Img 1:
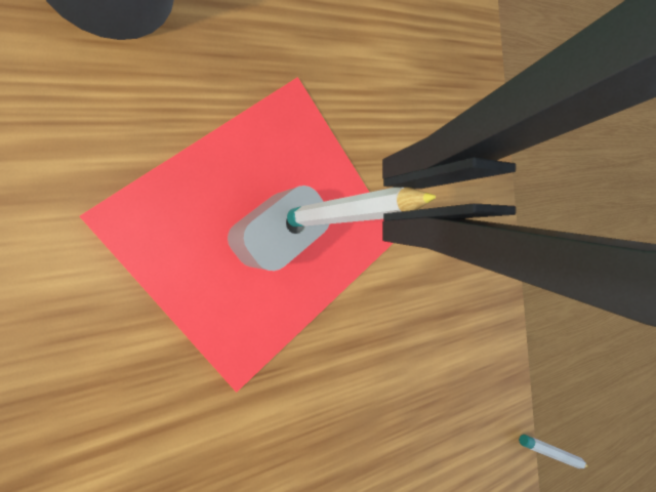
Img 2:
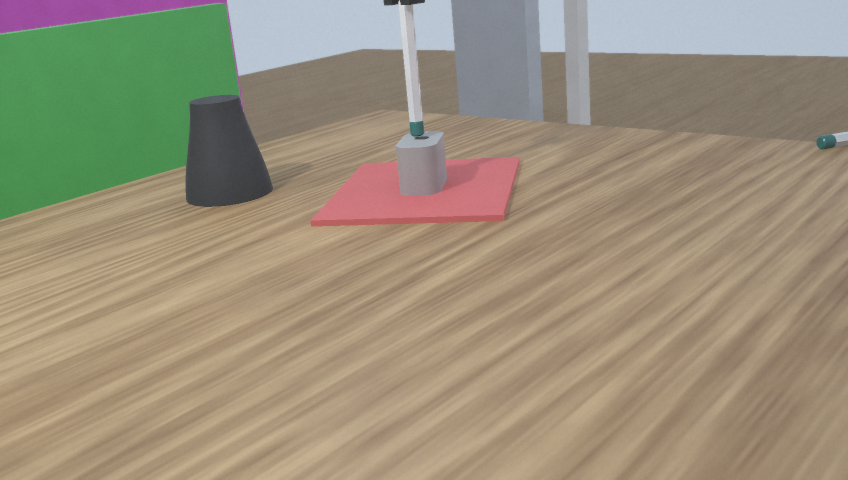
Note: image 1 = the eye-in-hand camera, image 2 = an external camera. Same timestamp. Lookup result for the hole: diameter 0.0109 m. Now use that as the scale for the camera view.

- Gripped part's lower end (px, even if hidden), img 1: [295, 217]
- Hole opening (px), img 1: [295, 223]
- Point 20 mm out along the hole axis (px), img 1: [311, 221]
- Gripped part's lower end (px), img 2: [417, 135]
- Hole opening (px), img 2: [421, 137]
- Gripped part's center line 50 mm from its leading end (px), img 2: [411, 64]
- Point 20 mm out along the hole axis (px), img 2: [419, 110]
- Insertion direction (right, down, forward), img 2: [0.09, 0.94, 0.32]
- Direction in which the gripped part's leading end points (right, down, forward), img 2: [0.09, 0.94, 0.32]
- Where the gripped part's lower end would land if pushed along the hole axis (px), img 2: [417, 137]
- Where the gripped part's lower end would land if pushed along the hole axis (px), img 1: [293, 217]
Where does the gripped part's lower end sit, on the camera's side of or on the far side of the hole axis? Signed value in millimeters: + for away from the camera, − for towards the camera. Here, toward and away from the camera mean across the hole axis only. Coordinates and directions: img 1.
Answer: -0.7
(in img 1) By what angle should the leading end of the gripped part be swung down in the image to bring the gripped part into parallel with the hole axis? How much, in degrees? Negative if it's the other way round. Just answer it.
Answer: 0.0
